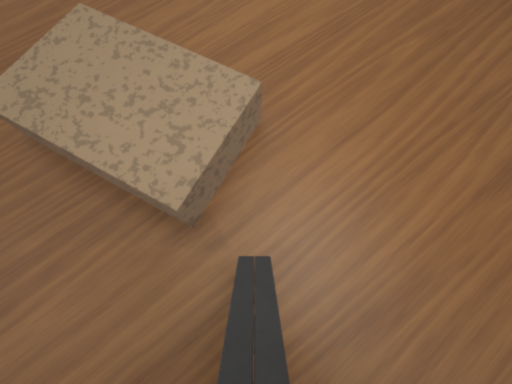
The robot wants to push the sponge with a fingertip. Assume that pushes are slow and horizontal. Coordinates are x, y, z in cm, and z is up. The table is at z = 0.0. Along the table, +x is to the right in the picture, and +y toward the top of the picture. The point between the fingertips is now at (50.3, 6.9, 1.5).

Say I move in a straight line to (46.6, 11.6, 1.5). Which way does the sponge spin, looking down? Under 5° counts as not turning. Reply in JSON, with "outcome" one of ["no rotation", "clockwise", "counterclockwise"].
{"outcome": "no rotation"}

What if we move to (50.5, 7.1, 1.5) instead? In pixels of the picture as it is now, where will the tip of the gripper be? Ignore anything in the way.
(260, 262)

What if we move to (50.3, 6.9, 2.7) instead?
(254, 265)

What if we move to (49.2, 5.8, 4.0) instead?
(214, 301)

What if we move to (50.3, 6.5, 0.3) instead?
(254, 280)
